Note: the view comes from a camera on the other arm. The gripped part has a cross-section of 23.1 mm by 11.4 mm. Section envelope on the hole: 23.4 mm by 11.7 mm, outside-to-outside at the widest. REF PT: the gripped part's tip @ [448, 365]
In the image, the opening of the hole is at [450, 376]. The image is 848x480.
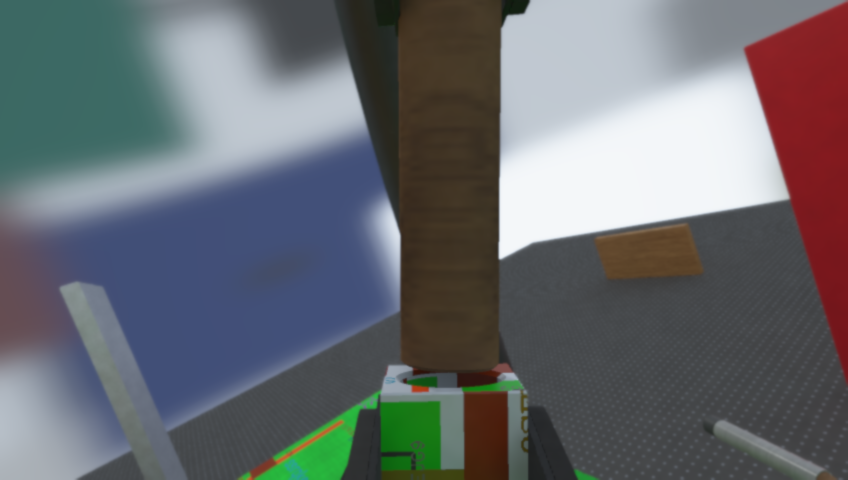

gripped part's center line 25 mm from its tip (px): [448, 259]
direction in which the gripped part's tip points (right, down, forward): [0.00, 1.00, 0.06]
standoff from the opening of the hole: 1.9 mm
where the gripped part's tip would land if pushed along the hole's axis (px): [448, 373]
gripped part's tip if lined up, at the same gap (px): [450, 368]
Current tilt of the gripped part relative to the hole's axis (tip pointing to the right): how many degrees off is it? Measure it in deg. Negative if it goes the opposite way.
-1
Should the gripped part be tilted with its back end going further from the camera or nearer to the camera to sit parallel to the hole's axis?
further
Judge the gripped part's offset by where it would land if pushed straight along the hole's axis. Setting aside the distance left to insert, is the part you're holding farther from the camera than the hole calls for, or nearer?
Farther
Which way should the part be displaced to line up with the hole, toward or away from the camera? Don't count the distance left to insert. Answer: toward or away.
toward
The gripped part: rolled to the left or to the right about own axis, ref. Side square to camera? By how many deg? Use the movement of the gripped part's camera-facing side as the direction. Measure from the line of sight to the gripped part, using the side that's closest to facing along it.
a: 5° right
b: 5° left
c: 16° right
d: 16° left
b
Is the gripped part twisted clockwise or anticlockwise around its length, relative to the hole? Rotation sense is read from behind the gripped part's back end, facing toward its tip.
clockwise
